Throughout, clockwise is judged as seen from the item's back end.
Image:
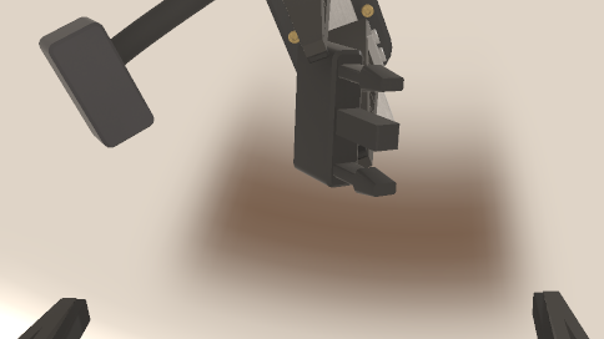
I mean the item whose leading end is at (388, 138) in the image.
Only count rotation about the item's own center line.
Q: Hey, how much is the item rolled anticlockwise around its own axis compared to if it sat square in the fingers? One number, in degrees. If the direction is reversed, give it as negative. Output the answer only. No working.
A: 27

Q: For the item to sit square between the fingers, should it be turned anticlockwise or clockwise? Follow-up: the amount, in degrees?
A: 27 degrees clockwise
